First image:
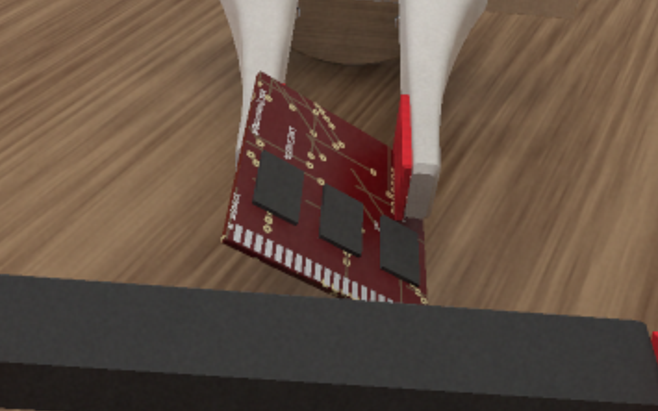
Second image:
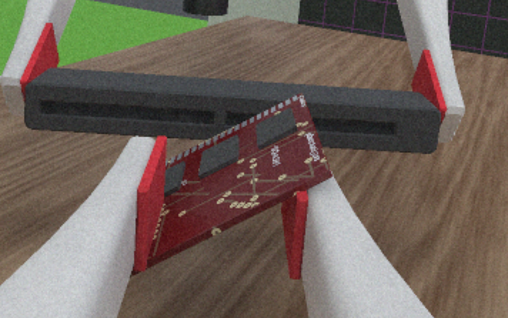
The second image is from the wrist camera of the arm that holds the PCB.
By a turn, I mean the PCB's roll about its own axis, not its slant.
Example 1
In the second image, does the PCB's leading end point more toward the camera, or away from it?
away

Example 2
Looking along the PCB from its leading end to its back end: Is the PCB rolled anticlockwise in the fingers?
no

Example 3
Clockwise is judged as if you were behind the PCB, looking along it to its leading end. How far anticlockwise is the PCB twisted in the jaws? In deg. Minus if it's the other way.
32
